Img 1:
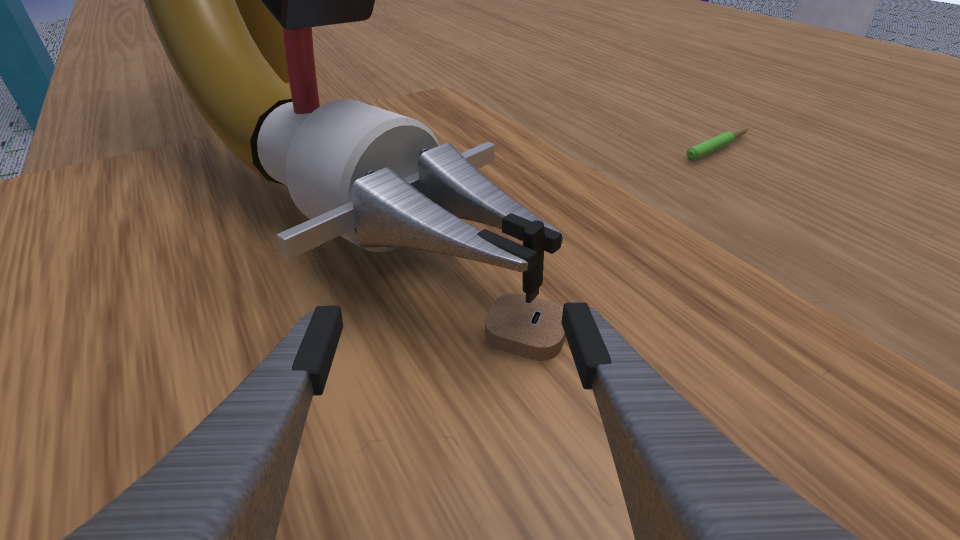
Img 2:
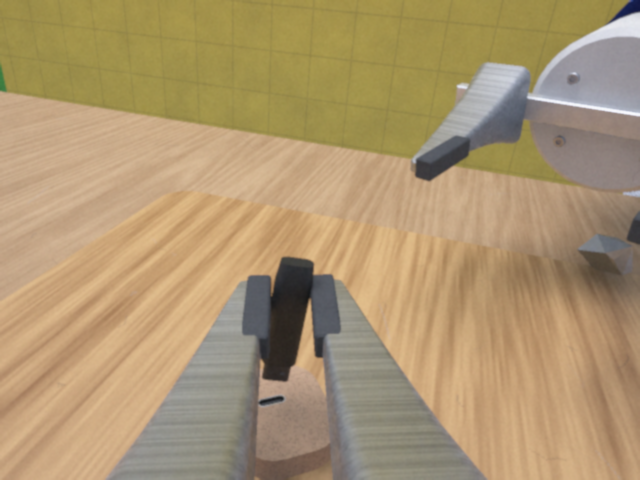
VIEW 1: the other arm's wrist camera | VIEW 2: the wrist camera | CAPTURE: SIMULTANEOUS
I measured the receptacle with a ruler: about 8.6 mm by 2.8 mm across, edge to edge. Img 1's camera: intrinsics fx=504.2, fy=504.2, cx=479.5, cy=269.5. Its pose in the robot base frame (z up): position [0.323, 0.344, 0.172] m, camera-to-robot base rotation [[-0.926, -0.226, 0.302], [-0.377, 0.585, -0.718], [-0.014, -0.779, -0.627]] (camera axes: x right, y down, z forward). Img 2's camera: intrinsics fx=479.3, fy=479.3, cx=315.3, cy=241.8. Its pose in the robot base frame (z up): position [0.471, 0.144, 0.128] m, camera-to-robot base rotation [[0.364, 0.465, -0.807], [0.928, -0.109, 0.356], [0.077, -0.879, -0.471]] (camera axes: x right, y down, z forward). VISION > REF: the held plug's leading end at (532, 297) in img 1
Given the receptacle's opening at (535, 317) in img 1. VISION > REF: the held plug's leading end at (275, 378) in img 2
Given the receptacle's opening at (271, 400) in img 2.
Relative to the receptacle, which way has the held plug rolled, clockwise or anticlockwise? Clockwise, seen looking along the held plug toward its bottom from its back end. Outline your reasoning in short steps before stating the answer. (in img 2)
Across its bottom, its midline runs from (261, 377) to (288, 380)
Matched to the receptacle, that would run from (262, 380) to (287, 377)
So it's rolled about 18° clockwise
So: clockwise

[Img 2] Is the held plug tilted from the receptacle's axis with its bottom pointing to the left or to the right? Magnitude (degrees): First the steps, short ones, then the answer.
Bottom at (275, 378)
30 mm back along its center line: (290, 296)
If it were straight, that would be at (279, 298)
The difference has a component of 11.8 px to the right
At about 3.6 px/mm, that's 11.8 / 3.6 = 3.3 mm
Its back end leans asin(3.3 / 30) = 6° that way, so its bottom points to the left
So: left, 6°

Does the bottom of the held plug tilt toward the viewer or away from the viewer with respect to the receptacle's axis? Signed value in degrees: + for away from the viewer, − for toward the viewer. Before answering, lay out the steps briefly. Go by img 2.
Bottom at (275, 378)
30 mm back along its center line: (290, 296)
If it were straight, that would be at (279, 298)
The difference has a component of 2.5 px away from the viewer
At about 2.07 px/mm, that's 2.5 / 2.07 = 1.2 mm
Its back end leans asin(1.2 / 30) = 2° that way, so its bottom points toward the viewer
So: -2
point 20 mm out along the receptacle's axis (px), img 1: (538, 284)
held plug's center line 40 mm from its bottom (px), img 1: (534, 229)
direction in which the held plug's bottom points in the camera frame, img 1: [0.06, 0.70, 0.71]
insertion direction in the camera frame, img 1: [0.01, 0.78, 0.63]
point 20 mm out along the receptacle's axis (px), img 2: (274, 352)
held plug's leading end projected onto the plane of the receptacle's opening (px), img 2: (273, 406)
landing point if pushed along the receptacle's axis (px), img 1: (531, 316)

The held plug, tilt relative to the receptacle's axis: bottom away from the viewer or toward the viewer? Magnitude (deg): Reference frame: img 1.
away, 7°
